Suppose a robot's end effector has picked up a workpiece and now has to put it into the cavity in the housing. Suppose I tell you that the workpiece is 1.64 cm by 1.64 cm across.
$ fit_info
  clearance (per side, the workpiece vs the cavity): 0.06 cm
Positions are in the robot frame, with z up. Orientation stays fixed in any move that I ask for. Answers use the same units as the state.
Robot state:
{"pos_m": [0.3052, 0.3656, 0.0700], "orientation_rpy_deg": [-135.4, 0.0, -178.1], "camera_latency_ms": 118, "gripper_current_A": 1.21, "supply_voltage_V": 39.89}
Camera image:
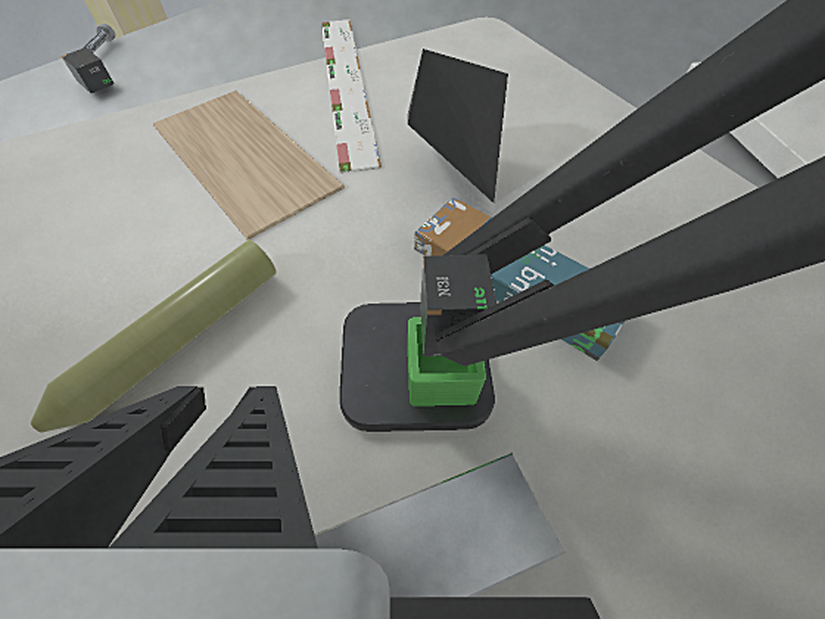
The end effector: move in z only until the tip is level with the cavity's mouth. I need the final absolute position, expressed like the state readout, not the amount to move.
[0.3052, 0.3656, 0.0591]
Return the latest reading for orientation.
[-135.4, 0.0, -178.1]
